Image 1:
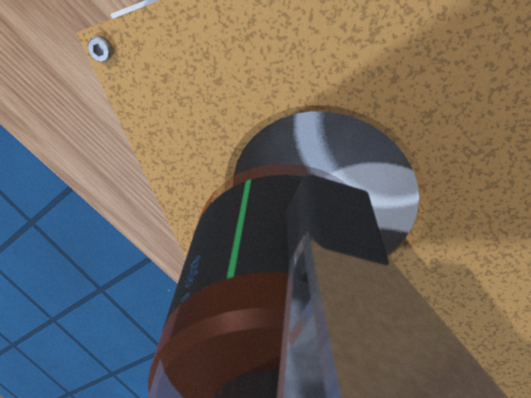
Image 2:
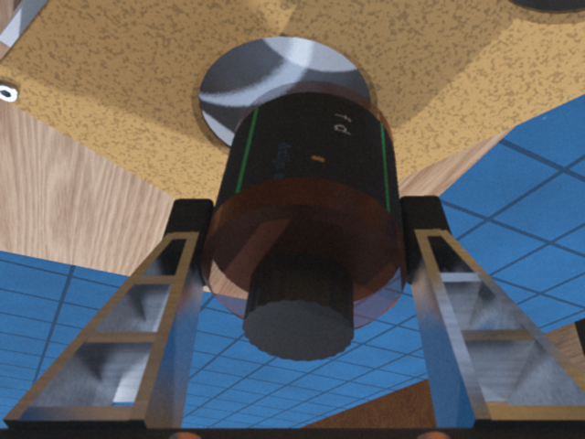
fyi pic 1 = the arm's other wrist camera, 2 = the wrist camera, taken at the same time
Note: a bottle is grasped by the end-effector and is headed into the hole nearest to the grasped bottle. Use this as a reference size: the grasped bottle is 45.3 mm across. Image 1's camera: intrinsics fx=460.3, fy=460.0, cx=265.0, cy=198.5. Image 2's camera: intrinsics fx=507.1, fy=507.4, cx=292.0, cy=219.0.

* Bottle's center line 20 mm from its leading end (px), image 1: [283, 291]

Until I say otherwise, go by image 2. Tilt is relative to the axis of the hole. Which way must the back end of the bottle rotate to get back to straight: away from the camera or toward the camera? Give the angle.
Away from the camera, 10°
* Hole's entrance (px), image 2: [284, 113]
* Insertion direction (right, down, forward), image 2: [0.03, -0.83, 0.56]
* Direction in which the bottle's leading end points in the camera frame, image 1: [0.06, -0.53, 0.85]
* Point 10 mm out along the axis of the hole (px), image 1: [314, 223]
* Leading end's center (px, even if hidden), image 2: [313, 147]

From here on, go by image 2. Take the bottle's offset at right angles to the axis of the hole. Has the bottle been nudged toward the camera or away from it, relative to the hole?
Away from it

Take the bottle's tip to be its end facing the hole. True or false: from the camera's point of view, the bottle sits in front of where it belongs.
False
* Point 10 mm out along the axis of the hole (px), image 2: [283, 138]

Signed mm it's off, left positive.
-8.6 mm

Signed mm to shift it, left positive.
8.6 mm

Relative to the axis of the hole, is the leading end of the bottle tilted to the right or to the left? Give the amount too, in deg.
3° right

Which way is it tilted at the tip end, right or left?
right
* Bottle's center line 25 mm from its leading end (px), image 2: [308, 208]
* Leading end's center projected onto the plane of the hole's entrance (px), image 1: [292, 218]
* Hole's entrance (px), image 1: [320, 202]
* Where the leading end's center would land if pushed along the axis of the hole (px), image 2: [313, 124]
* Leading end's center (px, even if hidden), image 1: [285, 237]

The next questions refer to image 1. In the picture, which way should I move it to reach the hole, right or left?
right
